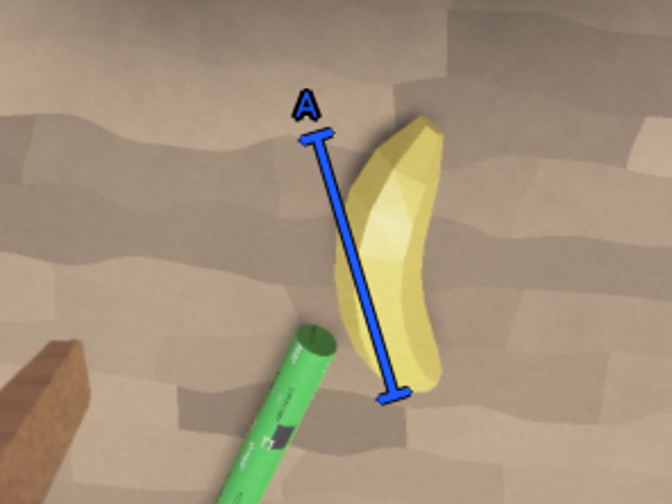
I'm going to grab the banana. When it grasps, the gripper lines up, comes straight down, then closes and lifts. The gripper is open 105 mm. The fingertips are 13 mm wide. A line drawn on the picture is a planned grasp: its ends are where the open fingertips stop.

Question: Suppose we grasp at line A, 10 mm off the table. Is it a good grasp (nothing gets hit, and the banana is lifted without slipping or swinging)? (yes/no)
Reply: no
